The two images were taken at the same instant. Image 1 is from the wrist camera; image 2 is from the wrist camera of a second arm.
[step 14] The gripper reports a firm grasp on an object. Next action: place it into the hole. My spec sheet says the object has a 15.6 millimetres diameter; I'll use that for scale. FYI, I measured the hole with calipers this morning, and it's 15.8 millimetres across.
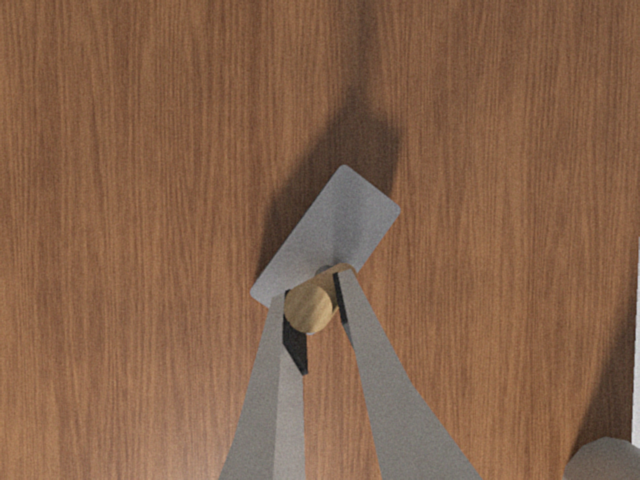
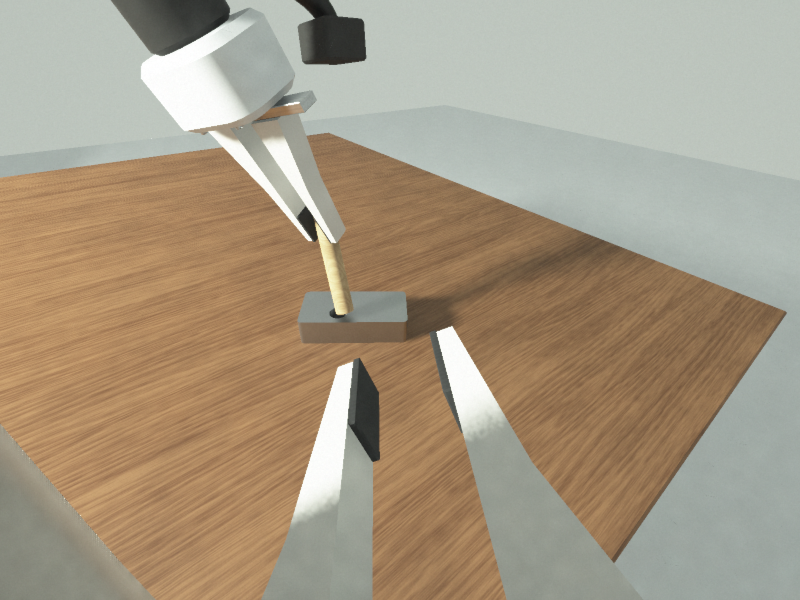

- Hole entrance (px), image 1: (327, 278)
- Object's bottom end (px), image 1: (343, 276)
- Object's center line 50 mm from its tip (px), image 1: (328, 289)
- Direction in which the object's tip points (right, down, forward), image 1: [0.21, 0.00, 0.98]
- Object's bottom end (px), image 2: (344, 310)
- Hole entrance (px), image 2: (338, 312)
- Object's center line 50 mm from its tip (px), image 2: (332, 255)
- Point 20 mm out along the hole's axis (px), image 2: (336, 294)
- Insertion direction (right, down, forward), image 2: [-0.02, 0.81, 0.58]
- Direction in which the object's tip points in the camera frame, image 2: [0.16, 0.93, 0.32]
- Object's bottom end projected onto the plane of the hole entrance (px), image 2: (345, 316)
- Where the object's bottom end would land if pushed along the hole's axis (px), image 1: (341, 274)
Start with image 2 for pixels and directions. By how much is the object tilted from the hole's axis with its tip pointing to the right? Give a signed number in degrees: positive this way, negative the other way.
7
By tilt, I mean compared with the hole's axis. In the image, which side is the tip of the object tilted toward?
Right
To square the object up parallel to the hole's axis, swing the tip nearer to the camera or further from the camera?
Further
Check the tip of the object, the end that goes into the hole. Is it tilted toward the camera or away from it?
Toward the camera
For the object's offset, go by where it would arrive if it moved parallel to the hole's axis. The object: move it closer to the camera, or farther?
Farther
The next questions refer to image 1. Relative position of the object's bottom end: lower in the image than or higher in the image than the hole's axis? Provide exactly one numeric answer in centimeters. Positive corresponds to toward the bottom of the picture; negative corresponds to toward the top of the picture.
-0.21
